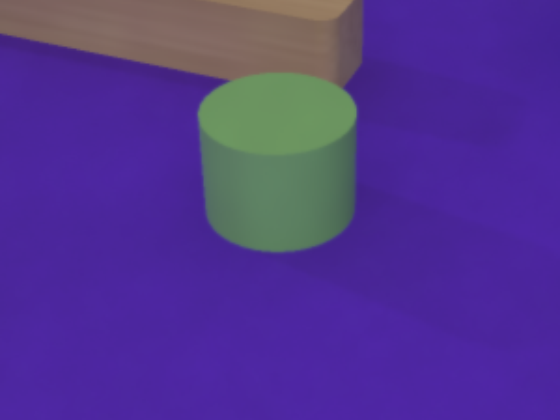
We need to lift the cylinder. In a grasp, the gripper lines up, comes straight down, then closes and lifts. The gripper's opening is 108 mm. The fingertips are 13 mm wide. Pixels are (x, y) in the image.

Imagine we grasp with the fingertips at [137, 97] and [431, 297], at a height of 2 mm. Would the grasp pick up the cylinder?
Yes.
